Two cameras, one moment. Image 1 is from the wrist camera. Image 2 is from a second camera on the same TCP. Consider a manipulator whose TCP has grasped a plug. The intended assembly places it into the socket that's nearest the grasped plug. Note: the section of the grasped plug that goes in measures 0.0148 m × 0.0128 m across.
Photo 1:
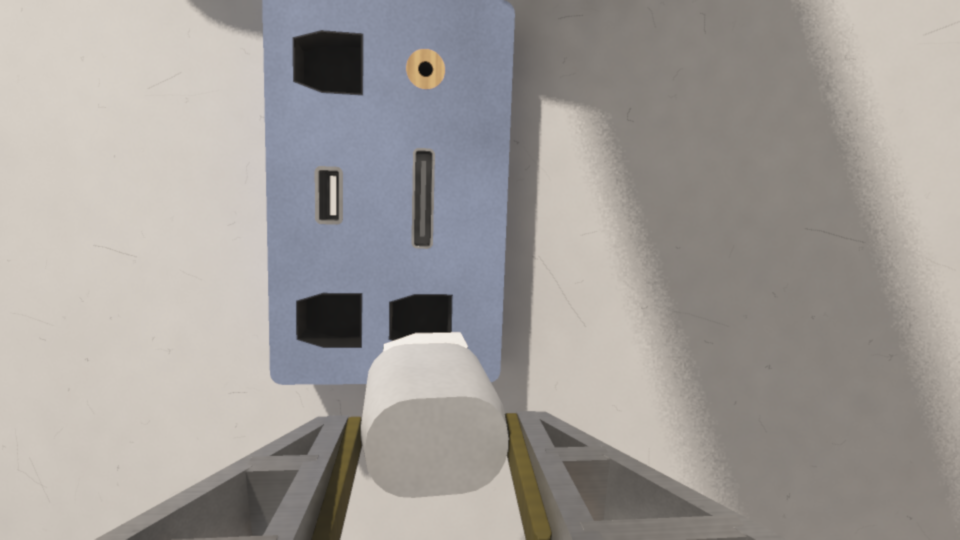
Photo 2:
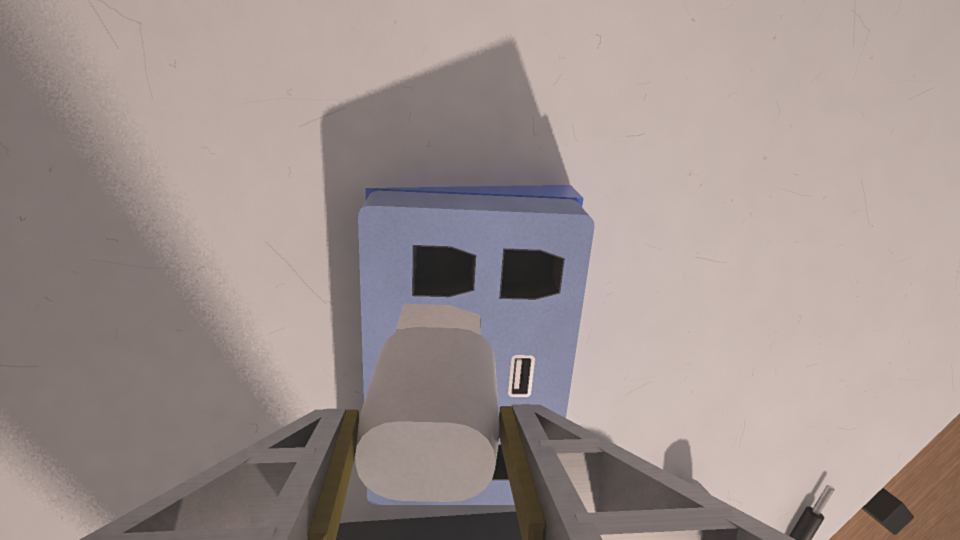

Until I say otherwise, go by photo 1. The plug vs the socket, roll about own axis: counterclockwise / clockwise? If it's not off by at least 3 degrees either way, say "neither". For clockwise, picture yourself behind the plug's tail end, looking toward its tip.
neither

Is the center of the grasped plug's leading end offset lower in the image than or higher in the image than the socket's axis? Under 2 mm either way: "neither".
neither

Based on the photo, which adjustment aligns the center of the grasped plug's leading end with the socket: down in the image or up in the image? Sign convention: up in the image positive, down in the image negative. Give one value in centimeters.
0.1

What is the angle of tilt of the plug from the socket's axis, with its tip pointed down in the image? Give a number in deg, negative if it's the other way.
0

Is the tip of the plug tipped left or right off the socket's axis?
left

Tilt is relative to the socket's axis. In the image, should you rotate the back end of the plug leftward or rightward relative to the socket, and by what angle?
Leftward, 3°
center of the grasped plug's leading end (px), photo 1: [422, 364]
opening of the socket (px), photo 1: [420, 321]
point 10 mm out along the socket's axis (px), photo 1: [421, 330]
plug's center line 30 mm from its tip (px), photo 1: [435, 429]
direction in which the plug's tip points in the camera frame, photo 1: [-0.18, -0.14, 0.97]
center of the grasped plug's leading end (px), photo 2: [441, 333]
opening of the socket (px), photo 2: [443, 272]
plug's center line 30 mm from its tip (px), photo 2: [428, 436]
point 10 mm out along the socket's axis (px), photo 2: [443, 287]
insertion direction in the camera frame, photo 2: [-0.05, -0.38, 0.92]
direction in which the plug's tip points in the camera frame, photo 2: [-0.01, -0.38, 0.93]
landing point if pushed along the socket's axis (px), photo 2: [443, 268]
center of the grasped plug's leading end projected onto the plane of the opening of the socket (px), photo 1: [420, 324]
